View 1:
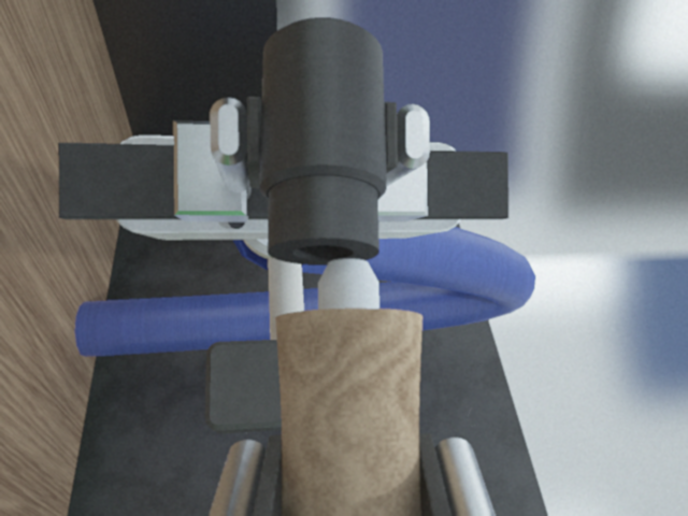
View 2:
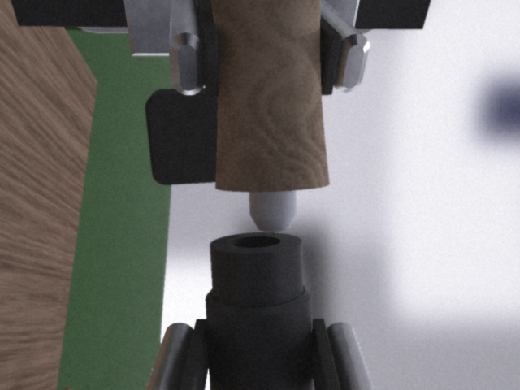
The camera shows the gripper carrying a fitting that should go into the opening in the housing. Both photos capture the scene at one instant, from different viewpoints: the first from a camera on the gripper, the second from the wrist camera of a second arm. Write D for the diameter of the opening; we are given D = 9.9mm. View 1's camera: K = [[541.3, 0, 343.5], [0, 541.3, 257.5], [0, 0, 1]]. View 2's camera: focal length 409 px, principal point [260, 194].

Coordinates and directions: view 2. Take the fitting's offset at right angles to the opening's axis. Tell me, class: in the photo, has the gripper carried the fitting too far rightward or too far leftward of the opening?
It has carried it too far rightward.

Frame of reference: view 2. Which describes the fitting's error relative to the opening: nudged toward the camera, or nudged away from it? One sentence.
It's nudged away from the camera.

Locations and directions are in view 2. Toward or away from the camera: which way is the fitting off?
Away from the camera

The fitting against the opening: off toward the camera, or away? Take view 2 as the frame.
away
